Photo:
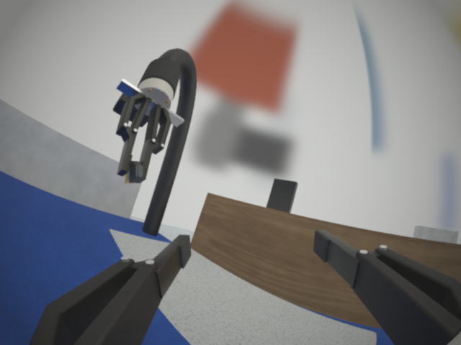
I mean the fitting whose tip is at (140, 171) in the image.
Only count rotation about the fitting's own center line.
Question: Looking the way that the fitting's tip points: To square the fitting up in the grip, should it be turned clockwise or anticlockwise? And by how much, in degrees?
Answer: 18 deg anticlockwise
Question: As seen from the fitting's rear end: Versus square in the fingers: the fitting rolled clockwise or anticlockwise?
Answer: Clockwise
